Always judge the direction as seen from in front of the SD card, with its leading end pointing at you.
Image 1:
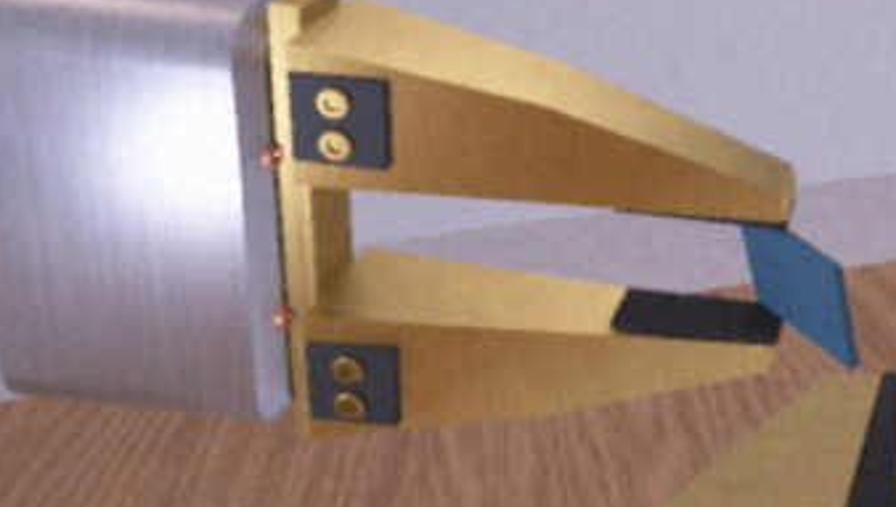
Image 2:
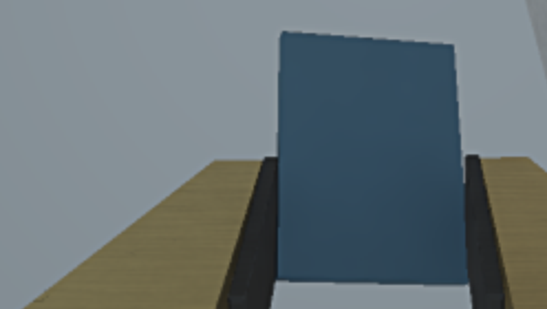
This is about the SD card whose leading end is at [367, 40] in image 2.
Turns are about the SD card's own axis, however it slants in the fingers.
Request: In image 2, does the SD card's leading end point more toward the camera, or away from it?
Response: away
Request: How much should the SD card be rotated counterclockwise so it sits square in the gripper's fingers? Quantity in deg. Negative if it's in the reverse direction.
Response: -15.3
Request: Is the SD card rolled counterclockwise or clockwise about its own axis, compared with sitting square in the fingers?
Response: counterclockwise
